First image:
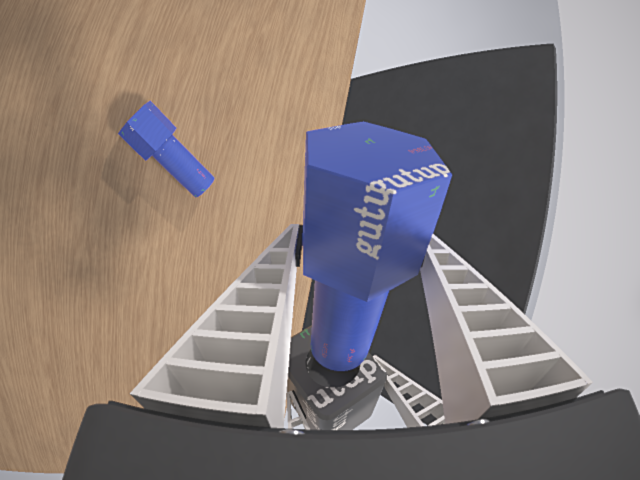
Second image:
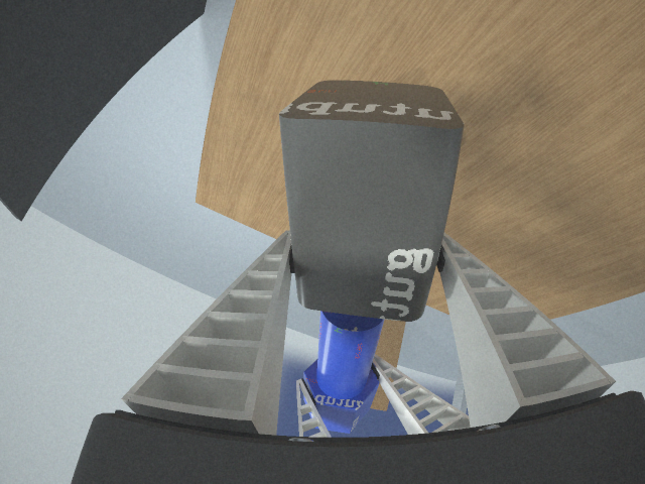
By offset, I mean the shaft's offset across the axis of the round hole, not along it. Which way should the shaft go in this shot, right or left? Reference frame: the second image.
It should go right.
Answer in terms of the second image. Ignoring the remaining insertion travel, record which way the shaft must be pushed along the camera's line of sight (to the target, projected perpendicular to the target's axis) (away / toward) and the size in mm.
Away, 1.7 mm
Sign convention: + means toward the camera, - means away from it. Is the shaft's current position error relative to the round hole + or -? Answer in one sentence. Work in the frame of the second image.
The error is +.
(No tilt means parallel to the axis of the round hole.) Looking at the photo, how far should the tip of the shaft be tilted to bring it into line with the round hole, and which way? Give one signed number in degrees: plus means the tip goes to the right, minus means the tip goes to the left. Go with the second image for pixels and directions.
-3.9°
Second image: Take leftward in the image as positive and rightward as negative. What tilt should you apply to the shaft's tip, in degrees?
3.9°
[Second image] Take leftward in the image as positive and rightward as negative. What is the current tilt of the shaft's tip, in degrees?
-3.9°
